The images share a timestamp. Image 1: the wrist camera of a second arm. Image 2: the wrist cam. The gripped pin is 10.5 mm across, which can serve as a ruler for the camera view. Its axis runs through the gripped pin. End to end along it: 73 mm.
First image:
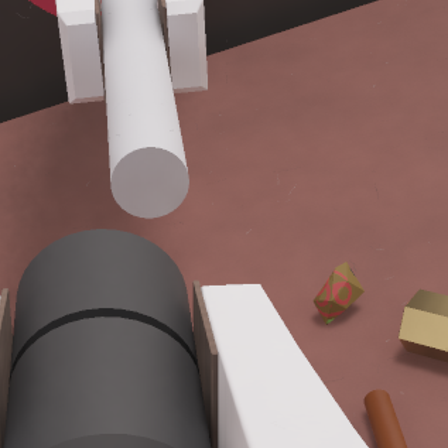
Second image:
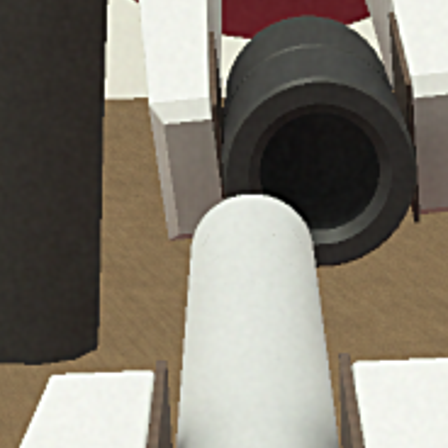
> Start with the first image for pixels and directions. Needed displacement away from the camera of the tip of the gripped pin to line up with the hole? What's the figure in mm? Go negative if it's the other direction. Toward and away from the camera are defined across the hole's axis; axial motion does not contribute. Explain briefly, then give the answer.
The first image: tip at (150, 183), hole at (102, 302)
The second image: tip at (252, 253), hole at (320, 175)
Let g be the gap along the axis, d the offset away from the first image's camera, and s the offset to the right in the first image
s ≈ 6.9 mm
In the first image it looks 15.6 mm out along the axis: 0.54 g - 0.84 d + 0.04 s = 15.6
In the second image it looks 5.6 mm out along the axis: 0.25 g + 0.96 d - 0.1 s = 5.6
Solving: g = 27.5 mm, d = -0.6 mm
So: 0.6
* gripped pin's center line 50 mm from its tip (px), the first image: (134, 49)
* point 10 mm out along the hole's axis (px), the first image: (100, 257)
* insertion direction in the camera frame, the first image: [0.05, 0.59, -0.81]
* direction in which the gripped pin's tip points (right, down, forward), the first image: [0.05, 0.59, -0.81]
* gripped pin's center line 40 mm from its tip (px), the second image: (257, 429)
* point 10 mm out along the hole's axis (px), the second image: (324, 201)
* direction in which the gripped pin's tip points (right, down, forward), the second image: [-0.04, -0.39, 0.92]
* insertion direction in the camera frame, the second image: [-0.04, -0.39, 0.92]
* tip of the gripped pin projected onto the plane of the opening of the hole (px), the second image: (250, 174)
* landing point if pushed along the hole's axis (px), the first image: (163, 293)
